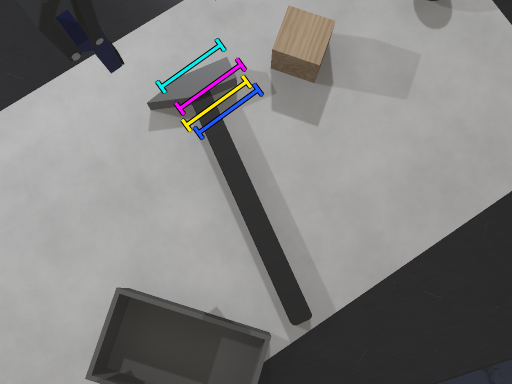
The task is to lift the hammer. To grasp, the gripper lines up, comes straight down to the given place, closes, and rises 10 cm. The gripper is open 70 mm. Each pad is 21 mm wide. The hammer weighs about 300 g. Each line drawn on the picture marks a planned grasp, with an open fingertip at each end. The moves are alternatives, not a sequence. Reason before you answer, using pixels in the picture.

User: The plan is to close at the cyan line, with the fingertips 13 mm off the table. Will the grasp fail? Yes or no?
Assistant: Open fingertips: [161, 87] and [220, 44]
Way in: a finger hits the hammer at [163, 89].
Answer: Yes

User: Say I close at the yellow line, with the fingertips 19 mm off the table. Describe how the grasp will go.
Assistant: Open fingertips: [186, 125] and [246, 81]
Way in: clear.
The fingers overlap it by 3 mm from their tips.
They only catch its edge, so the first finger pushes it aside.
Answer: A finger catches its edge, and pushes it aside.

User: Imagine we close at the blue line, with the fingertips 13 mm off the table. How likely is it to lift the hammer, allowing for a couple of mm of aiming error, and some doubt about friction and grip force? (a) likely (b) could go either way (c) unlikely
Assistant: Open fingertips: [198, 132] and [258, 89]
Way in: clear.
The fingers overlap it by 4 mm from their tips.
Width at the pads: 20 mm
Once gripped, the pads press on it head-on.
Weight: about 300 g
Center of mass: [206, 102], 21 mm horizontally from the middle of where it's gripped
The pads can hold that.
Answer: a
